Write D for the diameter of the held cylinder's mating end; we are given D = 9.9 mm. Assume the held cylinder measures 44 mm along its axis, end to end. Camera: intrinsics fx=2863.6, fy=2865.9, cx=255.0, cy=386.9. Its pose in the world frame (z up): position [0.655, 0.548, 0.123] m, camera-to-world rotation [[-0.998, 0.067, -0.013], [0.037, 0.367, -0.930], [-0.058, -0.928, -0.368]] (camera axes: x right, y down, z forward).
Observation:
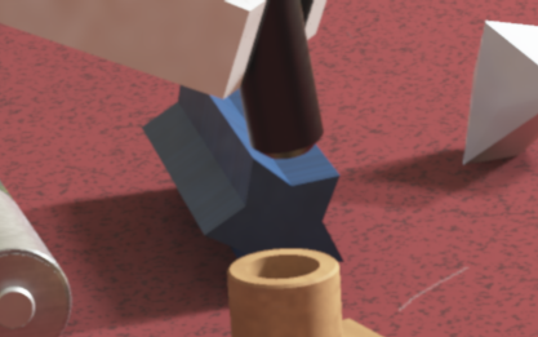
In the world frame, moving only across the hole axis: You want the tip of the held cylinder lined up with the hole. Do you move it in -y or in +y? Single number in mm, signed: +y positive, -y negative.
-4
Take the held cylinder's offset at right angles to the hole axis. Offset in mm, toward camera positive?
4 mm
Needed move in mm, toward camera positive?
-4 mm
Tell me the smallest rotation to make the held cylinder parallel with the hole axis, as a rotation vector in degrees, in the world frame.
[7, -7, 0]
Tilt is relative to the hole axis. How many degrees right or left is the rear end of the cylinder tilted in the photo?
7° left.
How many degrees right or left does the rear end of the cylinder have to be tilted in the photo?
7° right.
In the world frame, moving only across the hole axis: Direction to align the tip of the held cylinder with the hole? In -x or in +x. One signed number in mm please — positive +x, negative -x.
2
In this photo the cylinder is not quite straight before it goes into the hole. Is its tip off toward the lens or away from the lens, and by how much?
Away from the lens, 7°
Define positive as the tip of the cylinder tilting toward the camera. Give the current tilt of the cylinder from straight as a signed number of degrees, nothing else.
-7
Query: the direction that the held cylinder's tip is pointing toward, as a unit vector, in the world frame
[-0.12, -0.12, -0.98]
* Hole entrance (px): [282, 266]
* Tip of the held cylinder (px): [289, 148]
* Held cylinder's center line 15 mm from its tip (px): [269, 44]
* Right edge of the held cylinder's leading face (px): [313, 144]
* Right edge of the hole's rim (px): [320, 264]
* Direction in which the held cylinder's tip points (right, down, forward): [0.18, 0.86, 0.48]
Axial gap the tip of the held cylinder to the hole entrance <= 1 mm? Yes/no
No
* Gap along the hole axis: 18 mm
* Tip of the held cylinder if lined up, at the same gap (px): [275, 140]
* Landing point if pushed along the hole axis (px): [296, 276]
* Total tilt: 10 deg
